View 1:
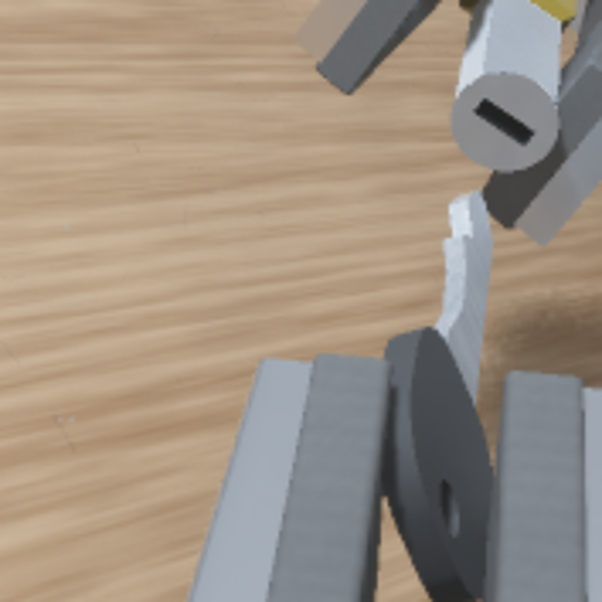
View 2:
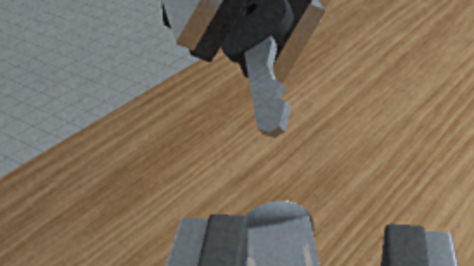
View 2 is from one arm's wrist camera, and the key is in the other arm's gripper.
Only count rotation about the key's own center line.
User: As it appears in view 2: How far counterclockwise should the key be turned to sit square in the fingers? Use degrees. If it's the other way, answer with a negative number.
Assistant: +25
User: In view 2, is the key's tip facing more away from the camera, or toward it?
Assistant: toward
